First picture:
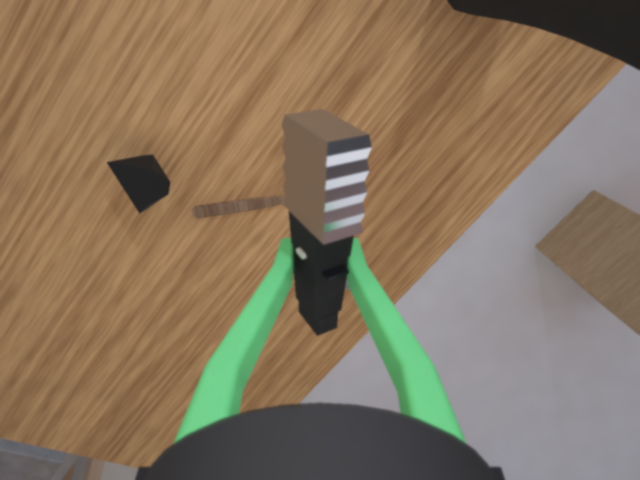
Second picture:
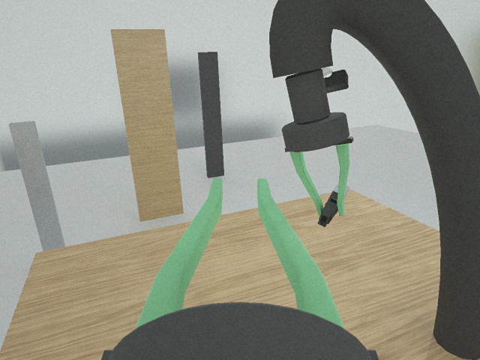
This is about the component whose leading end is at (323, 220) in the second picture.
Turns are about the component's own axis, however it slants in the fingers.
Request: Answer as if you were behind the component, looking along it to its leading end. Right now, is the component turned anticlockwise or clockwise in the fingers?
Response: Anticlockwise
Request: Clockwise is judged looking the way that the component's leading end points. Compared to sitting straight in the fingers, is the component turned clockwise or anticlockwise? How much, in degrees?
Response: 30° anticlockwise
